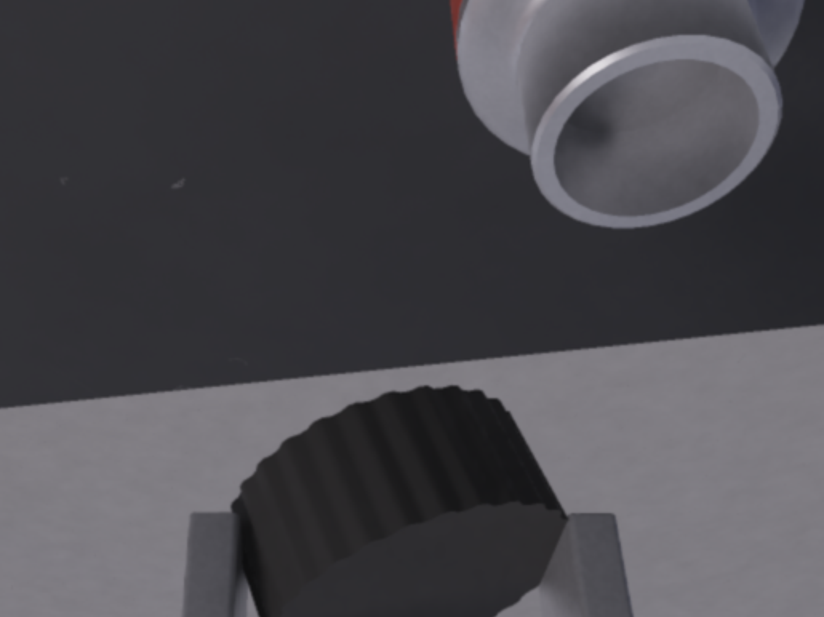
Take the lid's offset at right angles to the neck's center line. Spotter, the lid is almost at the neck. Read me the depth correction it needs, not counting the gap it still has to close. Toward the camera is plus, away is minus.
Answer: +11 mm
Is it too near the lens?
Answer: No
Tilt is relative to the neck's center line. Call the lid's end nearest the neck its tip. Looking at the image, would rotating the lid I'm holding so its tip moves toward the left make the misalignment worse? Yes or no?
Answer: Yes
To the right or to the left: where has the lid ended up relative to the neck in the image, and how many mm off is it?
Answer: To the left, 39 mm
